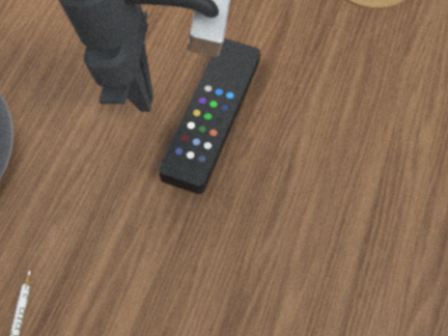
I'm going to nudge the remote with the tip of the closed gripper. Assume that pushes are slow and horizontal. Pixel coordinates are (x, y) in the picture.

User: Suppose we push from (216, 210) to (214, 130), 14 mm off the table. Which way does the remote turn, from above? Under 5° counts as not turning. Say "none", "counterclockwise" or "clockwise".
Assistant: clockwise
